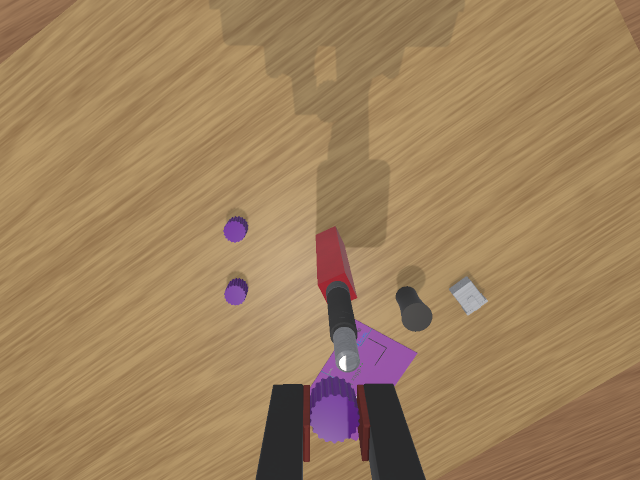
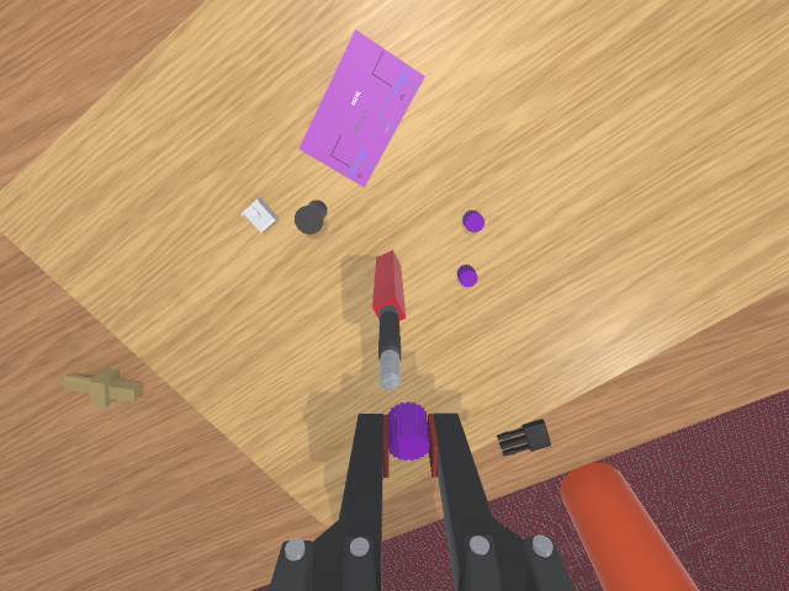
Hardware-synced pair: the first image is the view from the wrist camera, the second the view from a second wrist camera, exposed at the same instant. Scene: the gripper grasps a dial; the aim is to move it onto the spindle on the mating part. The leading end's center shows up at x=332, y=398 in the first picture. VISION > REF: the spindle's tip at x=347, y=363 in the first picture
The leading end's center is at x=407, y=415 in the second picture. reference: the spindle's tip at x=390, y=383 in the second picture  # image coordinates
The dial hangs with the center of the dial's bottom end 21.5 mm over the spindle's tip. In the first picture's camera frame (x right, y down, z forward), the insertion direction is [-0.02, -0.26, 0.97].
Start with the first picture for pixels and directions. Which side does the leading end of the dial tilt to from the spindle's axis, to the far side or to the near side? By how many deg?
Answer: Far side, 10.2 deg
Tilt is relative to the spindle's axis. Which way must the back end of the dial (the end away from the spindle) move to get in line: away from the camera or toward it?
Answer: Away from the camera
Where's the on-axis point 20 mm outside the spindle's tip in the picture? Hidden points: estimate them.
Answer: x=352, y=394
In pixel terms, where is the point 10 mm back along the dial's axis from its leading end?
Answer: x=334, y=411
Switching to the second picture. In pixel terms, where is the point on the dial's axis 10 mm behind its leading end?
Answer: x=408, y=437
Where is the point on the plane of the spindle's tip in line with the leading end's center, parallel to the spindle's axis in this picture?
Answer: x=405, y=382
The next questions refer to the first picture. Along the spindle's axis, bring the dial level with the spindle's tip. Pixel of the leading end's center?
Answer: x=330, y=364
